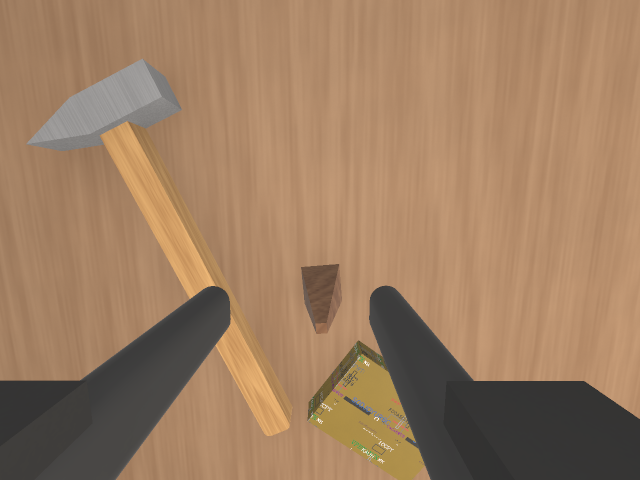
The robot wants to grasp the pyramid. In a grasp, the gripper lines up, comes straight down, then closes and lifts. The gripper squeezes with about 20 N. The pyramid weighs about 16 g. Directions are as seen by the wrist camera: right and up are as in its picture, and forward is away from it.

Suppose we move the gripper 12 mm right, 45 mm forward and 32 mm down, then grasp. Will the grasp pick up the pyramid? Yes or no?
No

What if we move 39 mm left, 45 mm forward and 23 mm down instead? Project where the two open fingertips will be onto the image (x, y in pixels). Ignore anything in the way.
[191, 327] and [291, 327]

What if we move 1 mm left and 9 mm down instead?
[227, 330] and [365, 330]
